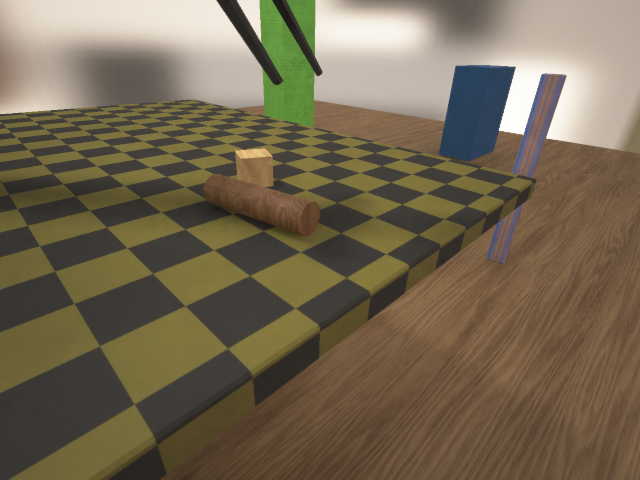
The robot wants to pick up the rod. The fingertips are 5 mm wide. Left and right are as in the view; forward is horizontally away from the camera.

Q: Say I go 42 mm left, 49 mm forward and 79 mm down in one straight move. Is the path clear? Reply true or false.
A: true
